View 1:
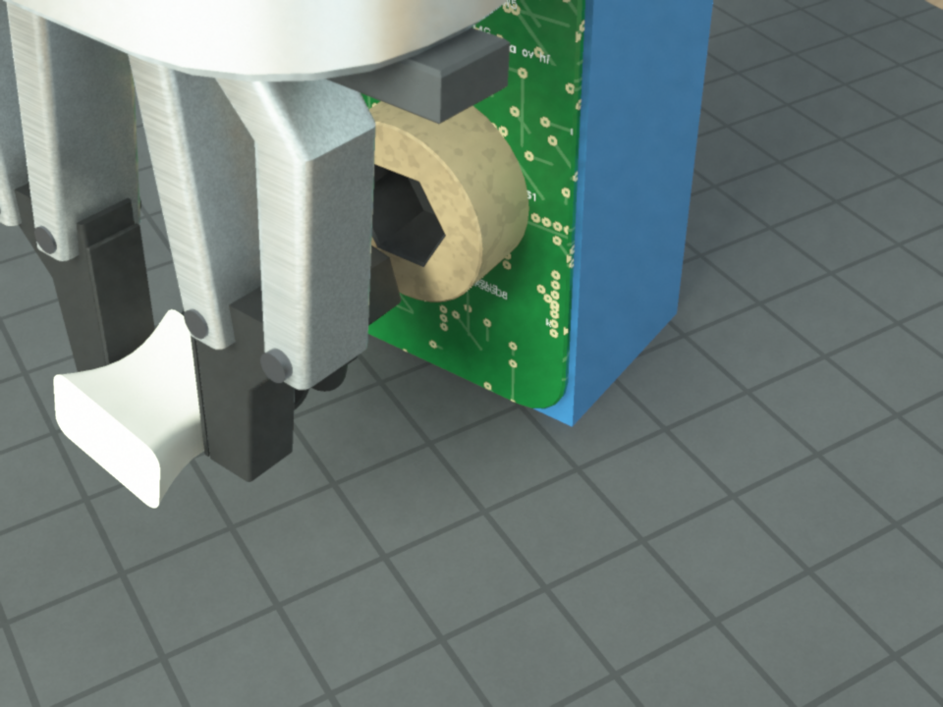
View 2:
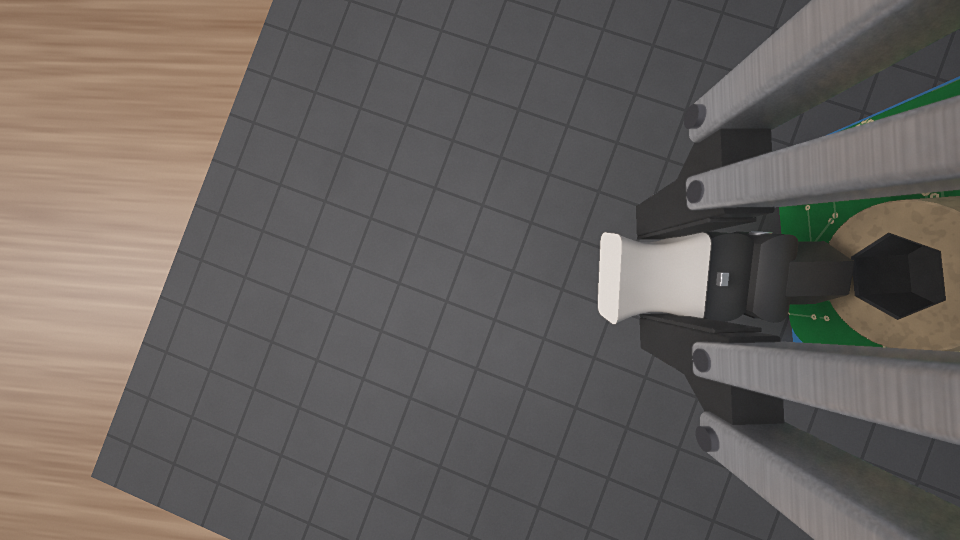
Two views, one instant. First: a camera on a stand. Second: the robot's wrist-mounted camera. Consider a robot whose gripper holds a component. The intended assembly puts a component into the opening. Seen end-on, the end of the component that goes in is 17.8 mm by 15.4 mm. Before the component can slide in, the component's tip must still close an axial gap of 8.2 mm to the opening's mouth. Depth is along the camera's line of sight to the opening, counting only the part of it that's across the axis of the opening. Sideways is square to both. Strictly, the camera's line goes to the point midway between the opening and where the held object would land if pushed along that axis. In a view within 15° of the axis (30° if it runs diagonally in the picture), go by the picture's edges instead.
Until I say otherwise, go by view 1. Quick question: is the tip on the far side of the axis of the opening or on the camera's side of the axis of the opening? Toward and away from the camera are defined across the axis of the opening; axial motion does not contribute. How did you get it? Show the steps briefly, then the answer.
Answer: View 1: tip at (366, 275), opening at (397, 215)
View 2: tip at (822, 273), opening at (893, 276)
Let g be the gap along the axis, d the offset away from view 1's camera, and s the offset downward in view 1
s ≈ 5.1 mm
In view 1 it looks 11.2 mm out along the axis: 0.78 g + 0.63 d - 0.01 s = 11.2
In view 2 it looks -2.0 mm across the axis (down is positive): -0.71 d + 0.7 s = -2.0
Solving: g = 8.1 mm, d = 7.8 mm
Answer: Far side

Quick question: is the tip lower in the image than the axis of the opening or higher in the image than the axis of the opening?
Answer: Lower

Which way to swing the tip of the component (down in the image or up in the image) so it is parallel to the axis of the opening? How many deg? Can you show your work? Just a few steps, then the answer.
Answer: Tip at (366, 275)
50 mm back along its center line: (157, 408)
If it were straight, that would be at (170, 433)
The difference has a component of 27.2 px up in the image
At about 6.31 px/mm, that's 27.2 / 6.31 = 4.3 mm
Its rear end leans asin(4.3 / 50) = 5° that way, so its tip points down in the image
Answer: Up, 5°

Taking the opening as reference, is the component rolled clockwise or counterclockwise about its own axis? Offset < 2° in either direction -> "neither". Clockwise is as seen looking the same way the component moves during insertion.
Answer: Clockwise

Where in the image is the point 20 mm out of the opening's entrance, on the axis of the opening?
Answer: (326, 270)

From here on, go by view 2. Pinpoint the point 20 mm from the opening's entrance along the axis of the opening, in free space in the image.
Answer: (808, 280)

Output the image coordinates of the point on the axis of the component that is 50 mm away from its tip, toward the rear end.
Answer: (645, 276)

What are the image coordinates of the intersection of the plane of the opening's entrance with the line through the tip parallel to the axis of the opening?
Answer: (853, 271)

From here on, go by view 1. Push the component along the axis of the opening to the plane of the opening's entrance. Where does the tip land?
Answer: (394, 253)

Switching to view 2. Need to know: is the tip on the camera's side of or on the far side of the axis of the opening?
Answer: Far side
